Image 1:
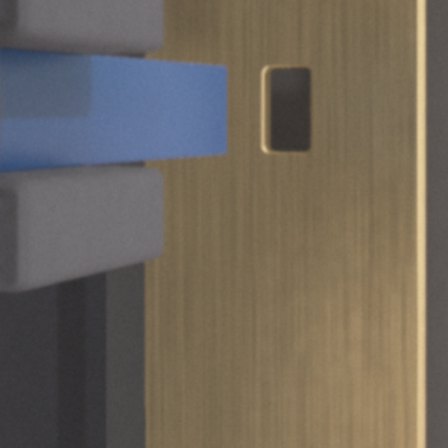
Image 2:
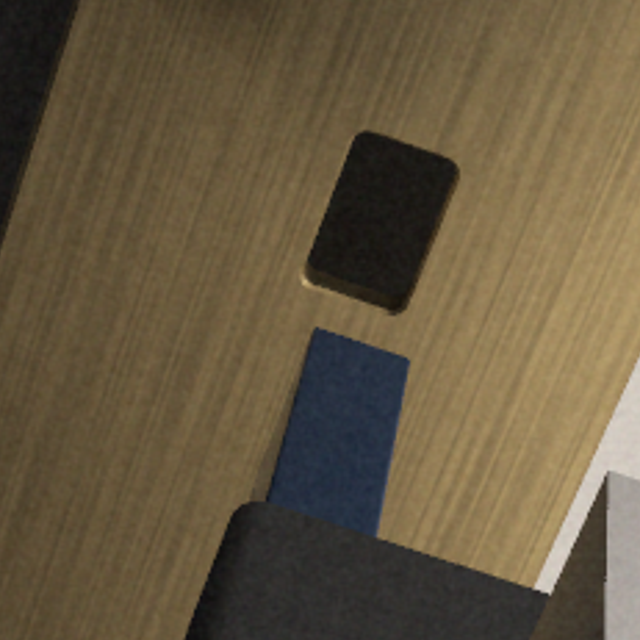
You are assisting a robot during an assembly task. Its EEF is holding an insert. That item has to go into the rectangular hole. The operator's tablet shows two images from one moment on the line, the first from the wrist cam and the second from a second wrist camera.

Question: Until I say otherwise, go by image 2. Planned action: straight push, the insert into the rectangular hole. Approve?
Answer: Yes. It's lined up and straight, so push it straight in.

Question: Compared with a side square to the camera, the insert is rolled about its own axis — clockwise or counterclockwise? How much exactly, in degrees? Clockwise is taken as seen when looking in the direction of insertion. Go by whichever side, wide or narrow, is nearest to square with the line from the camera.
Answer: clockwise, 7°
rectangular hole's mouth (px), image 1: (286, 109)
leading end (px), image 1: (205, 109)
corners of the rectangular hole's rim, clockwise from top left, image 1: (263, 67), (310, 66), (310, 152), (263, 152)
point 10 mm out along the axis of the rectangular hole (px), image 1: (250, 109)
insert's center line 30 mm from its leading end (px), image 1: (21, 109)
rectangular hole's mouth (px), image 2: (378, 224)
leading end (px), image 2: (332, 417)
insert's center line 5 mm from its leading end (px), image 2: (318, 475)
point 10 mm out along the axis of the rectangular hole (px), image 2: (358, 309)
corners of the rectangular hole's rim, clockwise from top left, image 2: (357, 129), (460, 165), (399, 316), (298, 281)
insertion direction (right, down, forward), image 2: [0.00, -0.38, 0.92]
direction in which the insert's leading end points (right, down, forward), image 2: [0.00, -0.38, 0.92]
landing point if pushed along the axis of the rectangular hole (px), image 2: (378, 224)
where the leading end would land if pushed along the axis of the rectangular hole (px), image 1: (286, 109)

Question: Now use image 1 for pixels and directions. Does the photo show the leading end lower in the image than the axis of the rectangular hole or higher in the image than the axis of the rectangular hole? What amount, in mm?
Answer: 0.0 mm
